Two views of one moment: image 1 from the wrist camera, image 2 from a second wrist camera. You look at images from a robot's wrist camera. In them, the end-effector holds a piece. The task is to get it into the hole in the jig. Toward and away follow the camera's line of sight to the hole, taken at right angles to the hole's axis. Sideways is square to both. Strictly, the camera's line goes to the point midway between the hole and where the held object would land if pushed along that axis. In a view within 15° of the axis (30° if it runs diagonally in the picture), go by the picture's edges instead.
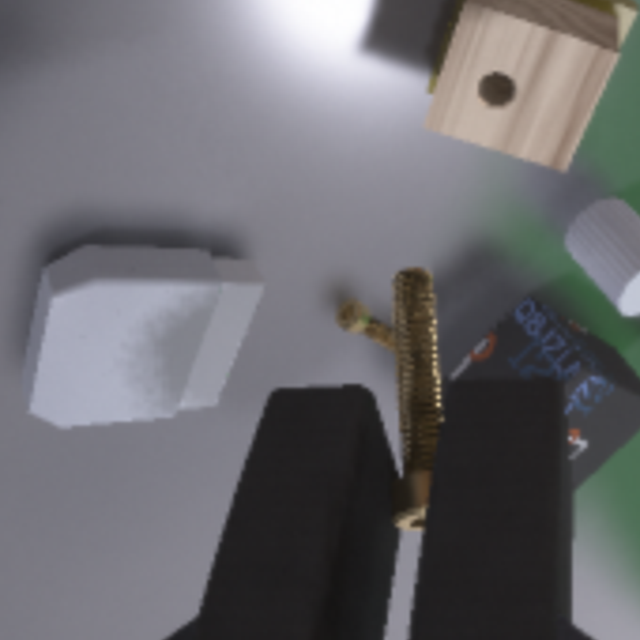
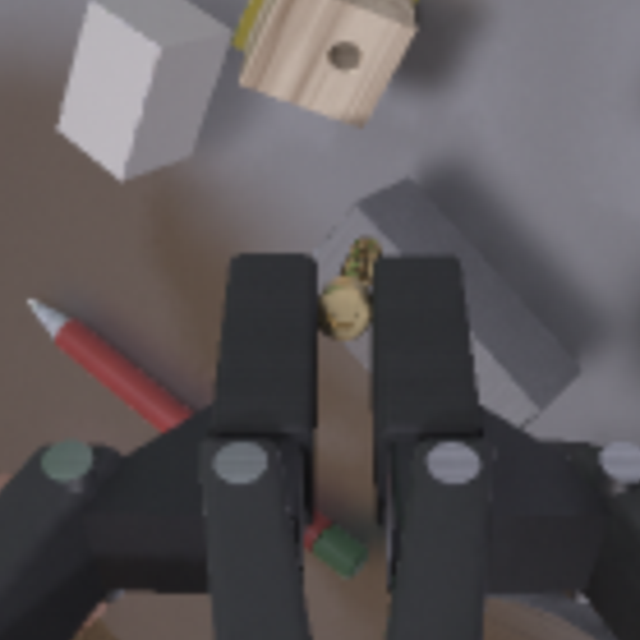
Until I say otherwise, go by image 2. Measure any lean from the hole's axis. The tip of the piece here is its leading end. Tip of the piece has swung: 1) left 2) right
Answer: 2
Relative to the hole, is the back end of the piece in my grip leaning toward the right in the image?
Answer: No
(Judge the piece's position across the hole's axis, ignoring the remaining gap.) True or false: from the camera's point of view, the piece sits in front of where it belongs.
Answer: False
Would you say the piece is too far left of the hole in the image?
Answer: No
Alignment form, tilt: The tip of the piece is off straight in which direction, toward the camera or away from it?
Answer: The tip is off straight by 23° away from the camera.
